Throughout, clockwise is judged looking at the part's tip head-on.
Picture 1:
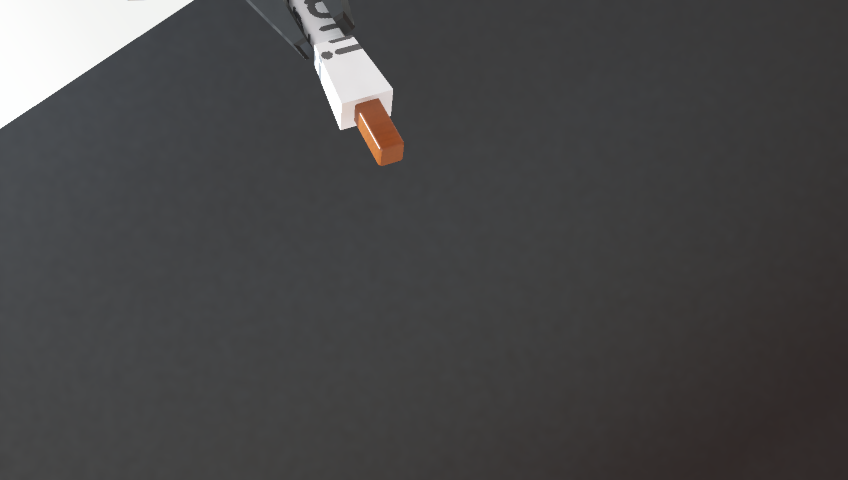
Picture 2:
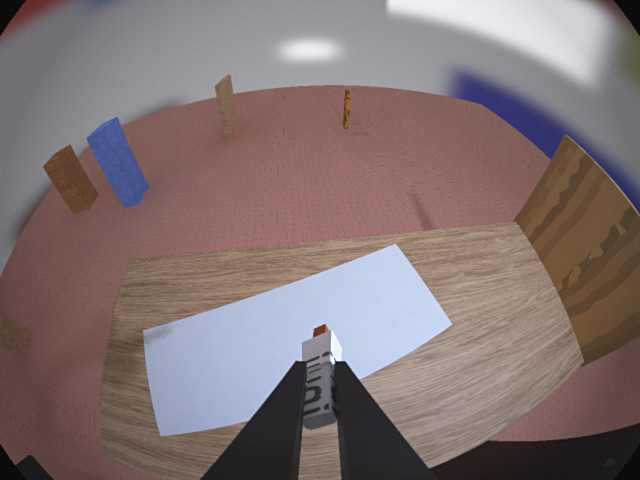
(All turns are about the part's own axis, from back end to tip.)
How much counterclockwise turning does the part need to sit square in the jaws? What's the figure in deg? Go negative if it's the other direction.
27
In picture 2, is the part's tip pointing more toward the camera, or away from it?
Away
